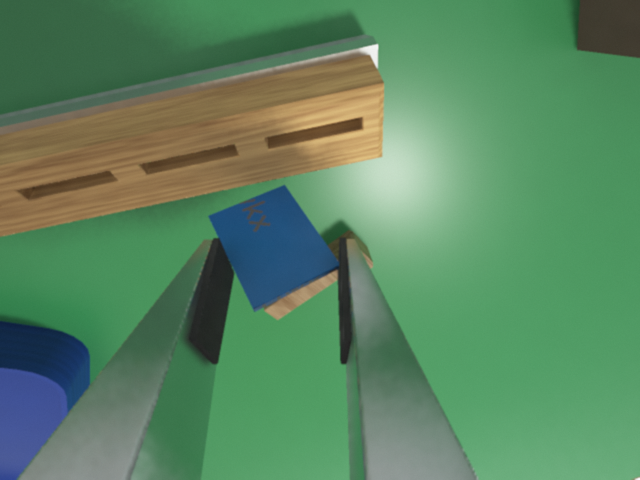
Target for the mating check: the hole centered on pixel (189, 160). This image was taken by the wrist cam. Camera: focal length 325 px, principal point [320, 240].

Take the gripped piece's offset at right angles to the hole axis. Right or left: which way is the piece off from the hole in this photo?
It's off to the right.
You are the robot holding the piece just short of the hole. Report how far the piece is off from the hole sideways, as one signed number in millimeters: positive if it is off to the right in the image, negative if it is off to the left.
+16 mm
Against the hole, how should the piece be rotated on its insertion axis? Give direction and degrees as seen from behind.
Anticlockwise 7°
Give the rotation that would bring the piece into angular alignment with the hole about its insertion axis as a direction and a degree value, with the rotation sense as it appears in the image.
anticlockwise 7 deg
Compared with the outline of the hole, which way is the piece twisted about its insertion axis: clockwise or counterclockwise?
It's twisted clockwise.
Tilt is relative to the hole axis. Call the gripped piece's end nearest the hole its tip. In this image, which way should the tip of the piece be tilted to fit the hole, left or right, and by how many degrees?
Right, 21 degrees
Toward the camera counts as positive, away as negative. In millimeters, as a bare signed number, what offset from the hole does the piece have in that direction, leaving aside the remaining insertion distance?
-9
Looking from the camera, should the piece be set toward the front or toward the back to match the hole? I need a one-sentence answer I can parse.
It should be set toward the front.
